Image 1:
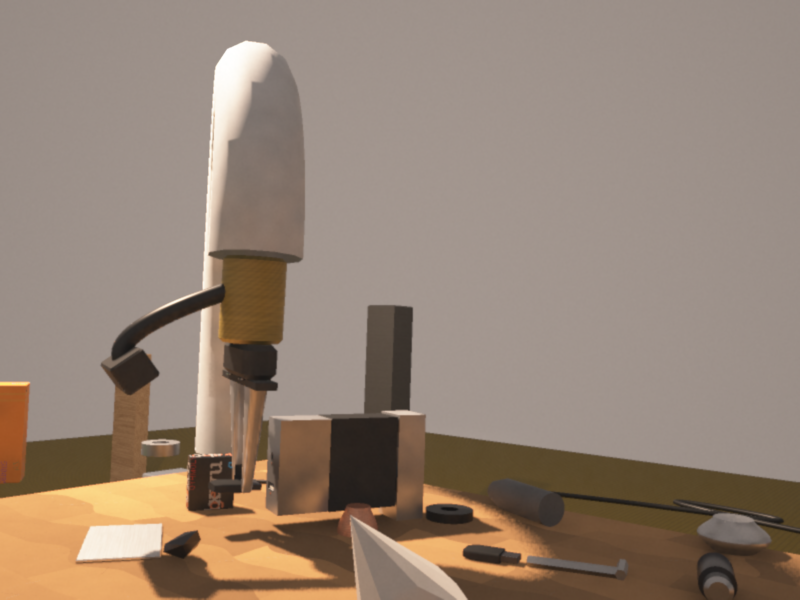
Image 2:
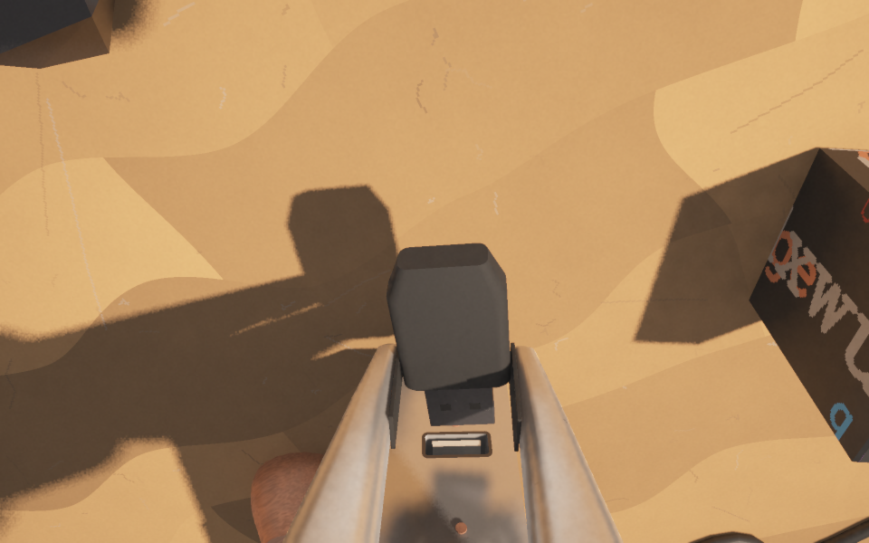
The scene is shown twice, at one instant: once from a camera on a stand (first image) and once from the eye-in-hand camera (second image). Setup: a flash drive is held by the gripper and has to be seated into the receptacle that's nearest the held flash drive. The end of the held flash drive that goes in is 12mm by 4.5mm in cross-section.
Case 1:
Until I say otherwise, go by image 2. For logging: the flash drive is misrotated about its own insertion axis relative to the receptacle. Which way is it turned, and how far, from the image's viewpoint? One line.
clockwise 3 degrees
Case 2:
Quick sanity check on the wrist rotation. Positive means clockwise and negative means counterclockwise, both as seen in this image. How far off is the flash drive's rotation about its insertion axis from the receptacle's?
3°
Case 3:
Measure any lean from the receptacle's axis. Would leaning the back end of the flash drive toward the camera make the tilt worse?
Yes
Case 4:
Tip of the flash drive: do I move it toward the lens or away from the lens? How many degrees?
Toward the lens, 4°
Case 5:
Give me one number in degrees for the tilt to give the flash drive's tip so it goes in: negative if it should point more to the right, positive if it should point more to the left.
+5°
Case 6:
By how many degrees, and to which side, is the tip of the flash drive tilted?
5° to the right
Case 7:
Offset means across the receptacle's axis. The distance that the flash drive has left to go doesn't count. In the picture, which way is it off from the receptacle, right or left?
right
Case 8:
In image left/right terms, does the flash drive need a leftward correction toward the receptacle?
Yes
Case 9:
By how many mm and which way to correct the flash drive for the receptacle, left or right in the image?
1 mm left
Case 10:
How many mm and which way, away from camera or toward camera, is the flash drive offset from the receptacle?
1 mm toward the camera.
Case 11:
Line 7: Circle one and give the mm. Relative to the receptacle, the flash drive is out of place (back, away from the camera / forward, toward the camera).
Forward, toward the camera, 1 mm
